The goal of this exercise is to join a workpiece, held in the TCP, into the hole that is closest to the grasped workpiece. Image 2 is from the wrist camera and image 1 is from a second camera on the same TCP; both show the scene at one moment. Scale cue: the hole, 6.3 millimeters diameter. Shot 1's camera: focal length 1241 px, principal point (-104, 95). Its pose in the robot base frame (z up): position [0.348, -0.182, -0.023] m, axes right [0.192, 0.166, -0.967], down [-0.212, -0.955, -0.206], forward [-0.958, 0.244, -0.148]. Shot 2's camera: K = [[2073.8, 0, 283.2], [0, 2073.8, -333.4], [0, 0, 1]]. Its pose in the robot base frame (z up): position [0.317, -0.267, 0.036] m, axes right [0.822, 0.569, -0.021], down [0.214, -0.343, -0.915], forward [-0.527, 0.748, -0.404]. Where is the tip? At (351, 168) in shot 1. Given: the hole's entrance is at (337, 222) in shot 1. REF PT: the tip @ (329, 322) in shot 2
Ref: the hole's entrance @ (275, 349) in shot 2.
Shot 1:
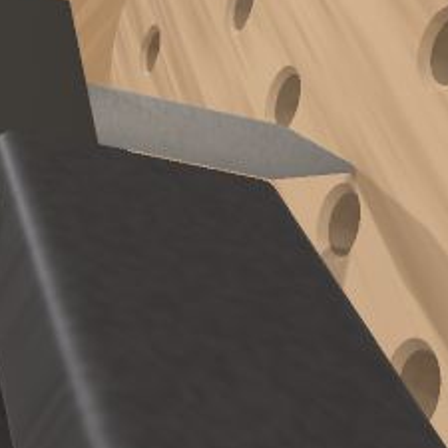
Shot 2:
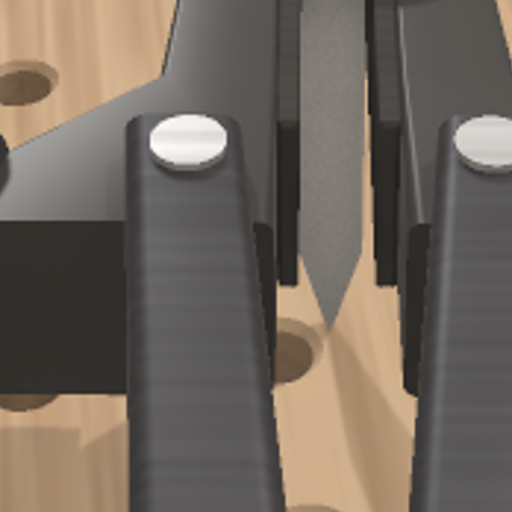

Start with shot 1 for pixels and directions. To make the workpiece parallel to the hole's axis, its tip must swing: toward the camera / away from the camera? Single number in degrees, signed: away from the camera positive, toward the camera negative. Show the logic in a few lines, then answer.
Tip at (351, 168)
20 mm back along its center line: (159, 127)
If it were straight, that would be at (157, 126)
The difference has a component of 2.3 px toward the camera
At about 3.82 px/mm, that's 2.3 / 3.82 = 0.6 mm
Its rear end leans asin(0.6 / 20) = 2° that way, so its tip points away from the camera
=> -2
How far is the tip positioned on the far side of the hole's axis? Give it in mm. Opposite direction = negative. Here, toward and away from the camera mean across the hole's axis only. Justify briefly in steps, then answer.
Shot 1: tip at (351, 168), hole at (337, 222)
Shot 2: tip at (329, 322), hole at (275, 349)
Let g be the gap along the axis, d the offset away from shot 1's camera, and s the offset downward in shot 1
s ≈ -5.4 mm
In shot 1 it looks -0.3 mm out along the axis: 0.88 g + 0.48 d + 0.01 s = -0.3
In shot 2 it looks 4.6 mm across the axis (right is positive): -0.64 d - 0.77 s = 4.6
Solving: g = 0.1 mm, d = -0.7 mm
=> -0.7
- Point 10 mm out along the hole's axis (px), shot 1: (242, 202)
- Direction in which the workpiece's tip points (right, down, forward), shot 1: [0.96, 0.20, 0.18]
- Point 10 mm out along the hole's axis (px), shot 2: (272, 253)
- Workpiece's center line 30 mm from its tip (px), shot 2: (332, 26)
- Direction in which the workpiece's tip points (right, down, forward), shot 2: [0.00, 0.90, 0.43]
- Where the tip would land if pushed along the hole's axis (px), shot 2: (329, 323)
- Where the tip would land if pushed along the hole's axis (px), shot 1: (353, 168)
